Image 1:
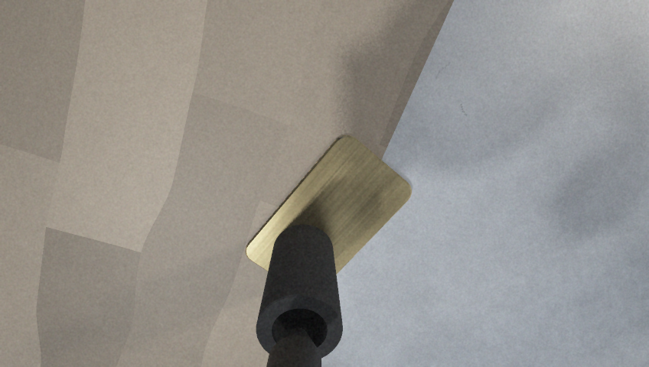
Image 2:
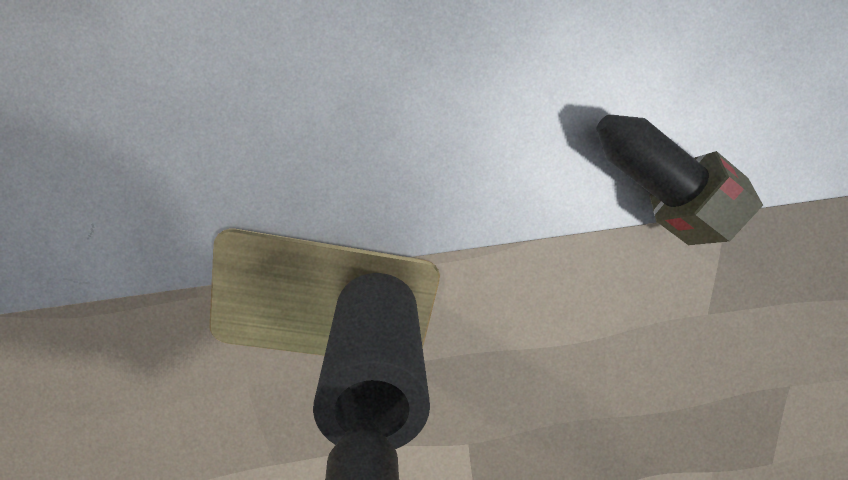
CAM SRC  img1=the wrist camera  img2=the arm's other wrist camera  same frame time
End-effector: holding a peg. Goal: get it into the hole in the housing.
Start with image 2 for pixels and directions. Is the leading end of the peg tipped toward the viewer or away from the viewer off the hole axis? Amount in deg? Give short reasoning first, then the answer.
Leading end at [363, 427]
10 mm back along its center line: [362, 465]
If it were straight, that would be at [360, 463]
The difference has a component of 1.8 px away from the viewer
At about 3.61 px/mm, that's 1.8 / 3.61 = 0.5 mm
Its tail end leans asin(0.5 / 10) = 3° that way, so its leading end points toward the viewer
So: 3° toward
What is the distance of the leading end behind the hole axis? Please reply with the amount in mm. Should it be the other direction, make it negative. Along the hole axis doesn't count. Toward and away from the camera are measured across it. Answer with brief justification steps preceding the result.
Image 2: leading end at [363, 427], hole at [372, 410]
Image 1: leading end at [298, 334], hole at [299, 331]
Let g be the gap along the axis, d the offset away from image 2's camera, and s the offset to the right in image 2
s ≈ -1.8 mm
In image 2 it looks 3.6 mm out along the axis: 0.67 g + 0.74 d + 0.01 s = 3.6
In image 1 it looks 0.9 mm out along the axis: 0.69 g - 0.36 d + 0.63 s = 0.9
Solving: g = 3.7 mm, d = 1.5 mm
So: +1.5
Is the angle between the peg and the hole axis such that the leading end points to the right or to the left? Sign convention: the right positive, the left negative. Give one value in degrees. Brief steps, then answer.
Leading end at [363, 427]
10 mm back along its center line: [362, 465]
If it were straight, that would be at [360, 463]
The difference has a component of 1.9 px to the right
At about 4.81 px/mm, that's 1.9 / 4.81 = 0.4 mm
Its tail end leans asin(0.4 / 10) = 2° that way, so its leading end points to the left
So: -2
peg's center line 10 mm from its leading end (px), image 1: [294, 362]
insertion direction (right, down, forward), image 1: [-0.04, -0.33, 0.94]
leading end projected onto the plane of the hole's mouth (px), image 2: [364, 415]
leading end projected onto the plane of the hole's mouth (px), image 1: [298, 325]
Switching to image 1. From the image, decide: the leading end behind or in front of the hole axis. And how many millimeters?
2.3 mm in front
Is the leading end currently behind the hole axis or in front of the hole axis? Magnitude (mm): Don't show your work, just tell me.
2.3 mm in front
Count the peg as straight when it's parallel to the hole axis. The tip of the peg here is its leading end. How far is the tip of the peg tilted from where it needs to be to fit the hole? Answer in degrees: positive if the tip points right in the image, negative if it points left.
+4°
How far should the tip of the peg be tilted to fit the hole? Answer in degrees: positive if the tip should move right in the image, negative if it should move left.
-4°
